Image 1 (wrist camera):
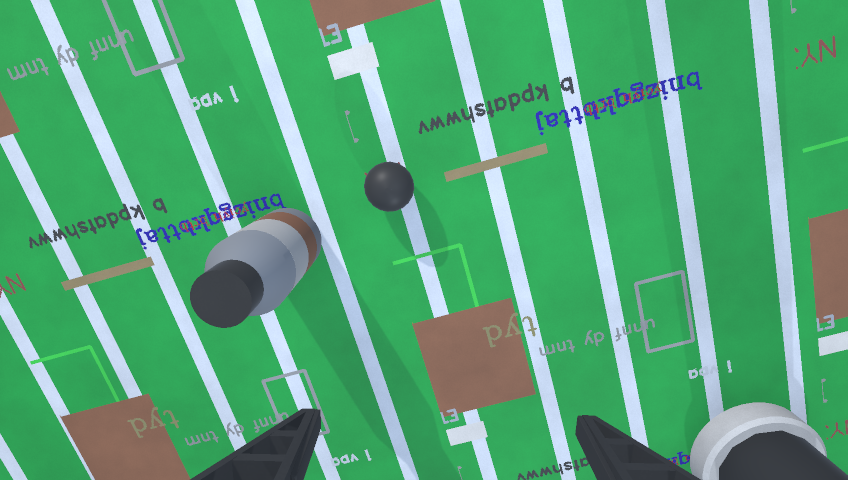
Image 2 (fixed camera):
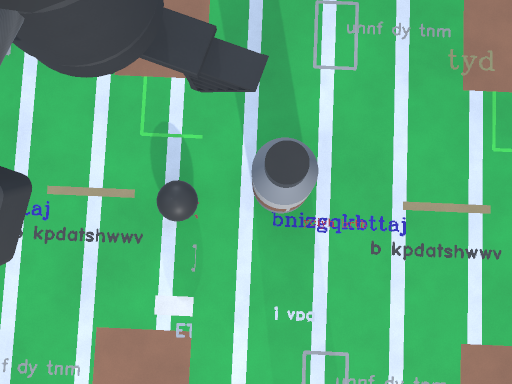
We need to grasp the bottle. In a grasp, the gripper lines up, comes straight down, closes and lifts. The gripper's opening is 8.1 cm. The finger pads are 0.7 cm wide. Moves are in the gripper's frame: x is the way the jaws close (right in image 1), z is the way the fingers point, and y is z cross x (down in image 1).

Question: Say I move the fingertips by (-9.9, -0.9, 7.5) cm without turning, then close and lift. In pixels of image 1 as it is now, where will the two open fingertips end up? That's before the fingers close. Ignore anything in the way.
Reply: (144, 296) and (317, 300)

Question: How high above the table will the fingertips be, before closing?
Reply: 10.1 cm

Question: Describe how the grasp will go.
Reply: It's held firmly, and lifts cleanly.

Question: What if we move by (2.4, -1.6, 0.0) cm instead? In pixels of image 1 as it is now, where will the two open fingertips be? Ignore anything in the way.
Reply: (398, 376) and (659, 382)

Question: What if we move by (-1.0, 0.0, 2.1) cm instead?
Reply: (304, 381) and (529, 387)
